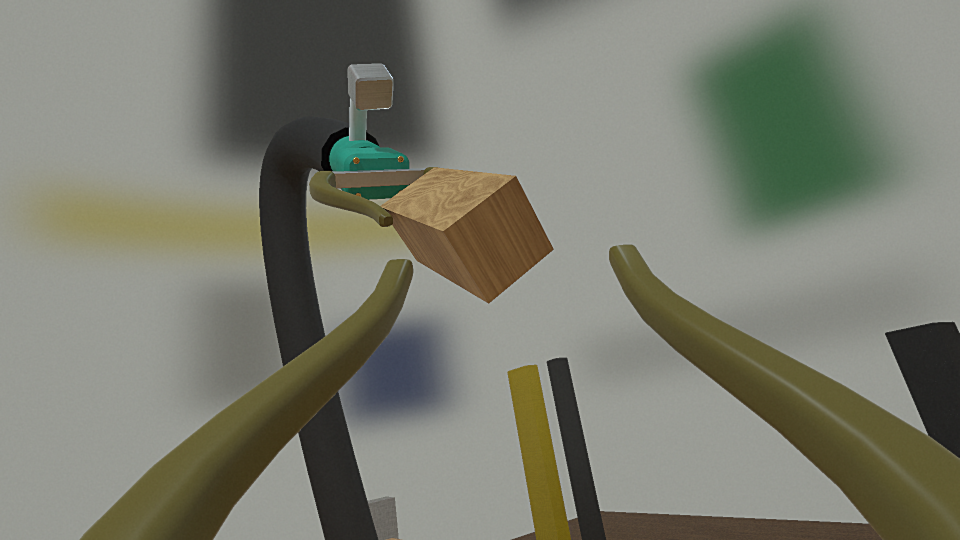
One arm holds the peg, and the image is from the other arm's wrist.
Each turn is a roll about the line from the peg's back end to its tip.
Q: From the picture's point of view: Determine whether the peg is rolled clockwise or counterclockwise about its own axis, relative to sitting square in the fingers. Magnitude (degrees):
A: Counterclockwise, 31°
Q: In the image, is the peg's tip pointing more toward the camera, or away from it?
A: Toward
